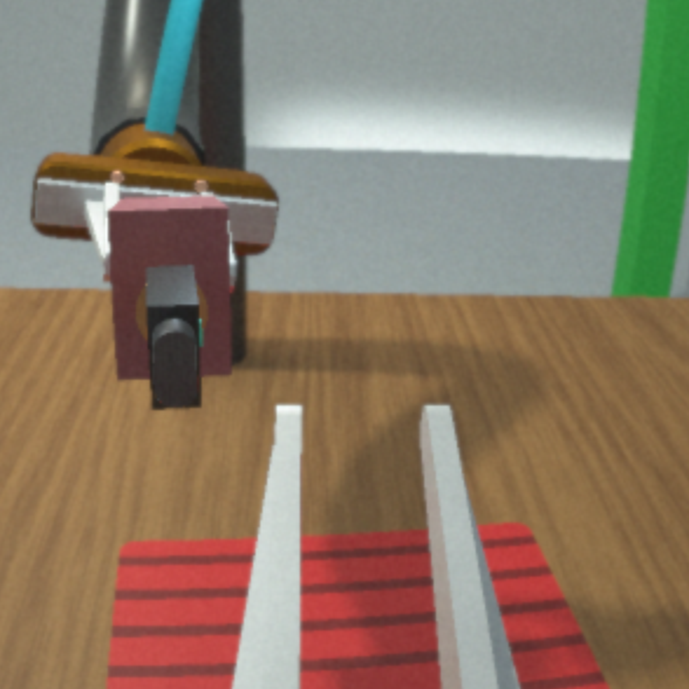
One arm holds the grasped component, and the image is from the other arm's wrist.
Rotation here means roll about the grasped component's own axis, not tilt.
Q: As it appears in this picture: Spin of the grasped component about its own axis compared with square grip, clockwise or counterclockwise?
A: Counterclockwise
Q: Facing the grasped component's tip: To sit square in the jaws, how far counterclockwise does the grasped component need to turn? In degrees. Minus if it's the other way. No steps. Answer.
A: -8
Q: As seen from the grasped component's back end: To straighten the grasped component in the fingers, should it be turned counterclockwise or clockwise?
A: Counterclockwise
